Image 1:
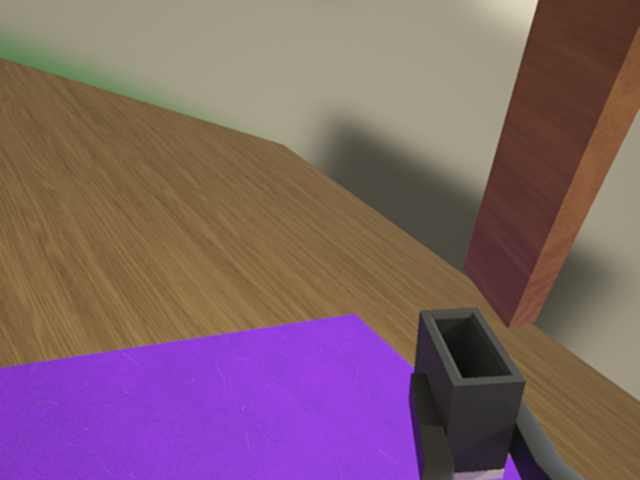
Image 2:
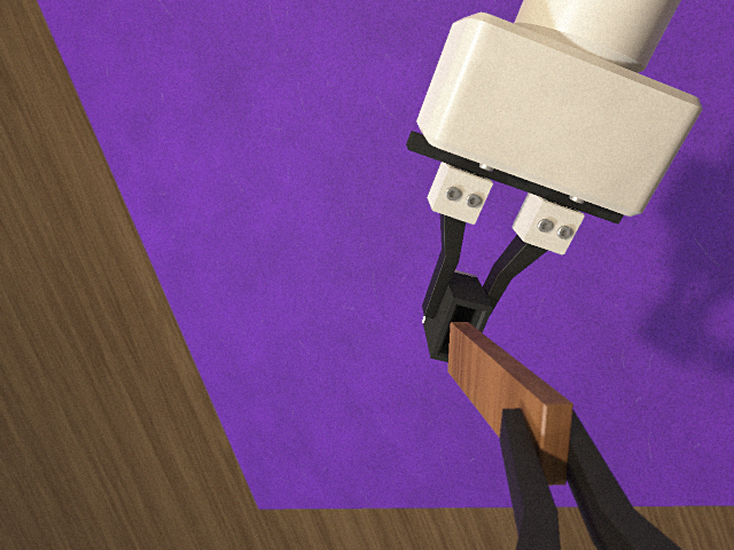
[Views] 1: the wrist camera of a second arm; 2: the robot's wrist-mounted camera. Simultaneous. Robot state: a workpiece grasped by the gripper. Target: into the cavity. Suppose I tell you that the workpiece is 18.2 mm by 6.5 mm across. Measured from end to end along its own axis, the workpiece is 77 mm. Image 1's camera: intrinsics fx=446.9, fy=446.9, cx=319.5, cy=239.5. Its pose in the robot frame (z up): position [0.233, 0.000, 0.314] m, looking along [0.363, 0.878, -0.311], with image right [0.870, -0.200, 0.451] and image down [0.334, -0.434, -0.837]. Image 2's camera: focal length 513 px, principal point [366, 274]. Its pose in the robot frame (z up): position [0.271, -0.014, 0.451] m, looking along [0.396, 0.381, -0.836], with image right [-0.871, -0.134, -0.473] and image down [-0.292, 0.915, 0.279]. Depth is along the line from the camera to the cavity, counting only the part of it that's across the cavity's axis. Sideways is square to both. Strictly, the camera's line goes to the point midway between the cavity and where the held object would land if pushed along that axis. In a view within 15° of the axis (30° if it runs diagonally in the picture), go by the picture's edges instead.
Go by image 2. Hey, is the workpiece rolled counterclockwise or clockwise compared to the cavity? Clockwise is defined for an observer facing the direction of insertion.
Counterclockwise
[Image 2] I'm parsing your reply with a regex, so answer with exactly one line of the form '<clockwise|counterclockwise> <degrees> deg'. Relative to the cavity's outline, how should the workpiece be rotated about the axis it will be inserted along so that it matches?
clockwise 12.6 deg
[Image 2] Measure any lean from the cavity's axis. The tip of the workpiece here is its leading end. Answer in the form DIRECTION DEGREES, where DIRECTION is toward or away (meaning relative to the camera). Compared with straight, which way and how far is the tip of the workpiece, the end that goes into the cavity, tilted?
away 12.4
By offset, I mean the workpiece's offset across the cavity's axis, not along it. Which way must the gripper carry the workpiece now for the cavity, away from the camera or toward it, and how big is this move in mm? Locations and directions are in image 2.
Away from the camera, 3.6 mm.
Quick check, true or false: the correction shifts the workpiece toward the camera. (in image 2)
False
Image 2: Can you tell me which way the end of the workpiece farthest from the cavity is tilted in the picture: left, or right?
Right
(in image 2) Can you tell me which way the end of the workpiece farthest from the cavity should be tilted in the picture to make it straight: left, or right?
Left
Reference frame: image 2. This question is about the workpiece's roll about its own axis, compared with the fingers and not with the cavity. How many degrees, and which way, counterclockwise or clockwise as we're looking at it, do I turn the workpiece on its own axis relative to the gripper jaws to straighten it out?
4.2 degrees counterclockwise
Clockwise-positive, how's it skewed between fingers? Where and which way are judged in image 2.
+4.2°
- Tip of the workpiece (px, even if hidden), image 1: [496, 295]
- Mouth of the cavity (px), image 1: [467, 341]
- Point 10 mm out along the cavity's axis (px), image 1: [472, 307]
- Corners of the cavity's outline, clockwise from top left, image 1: [433, 316], [470, 314], [506, 372], [462, 375]
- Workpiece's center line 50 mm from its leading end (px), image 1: [578, 75]
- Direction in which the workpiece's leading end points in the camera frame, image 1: [0.02, 0.74, 0.67]
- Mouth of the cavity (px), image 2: [461, 333]
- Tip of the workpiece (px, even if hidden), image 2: [457, 346]
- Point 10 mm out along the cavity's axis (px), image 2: [465, 346]
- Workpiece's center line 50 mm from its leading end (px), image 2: [508, 398]
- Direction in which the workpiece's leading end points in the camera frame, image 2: [-0.09, -0.13, 0.99]
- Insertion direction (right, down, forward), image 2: [0.00, -0.38, 0.92]
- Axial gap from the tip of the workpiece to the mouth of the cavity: 14.0 mm
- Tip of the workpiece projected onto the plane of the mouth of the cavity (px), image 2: [451, 327]
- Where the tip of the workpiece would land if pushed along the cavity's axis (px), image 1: [486, 344]
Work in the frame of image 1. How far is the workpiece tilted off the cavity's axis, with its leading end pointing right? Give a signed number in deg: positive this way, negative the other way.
-6.1
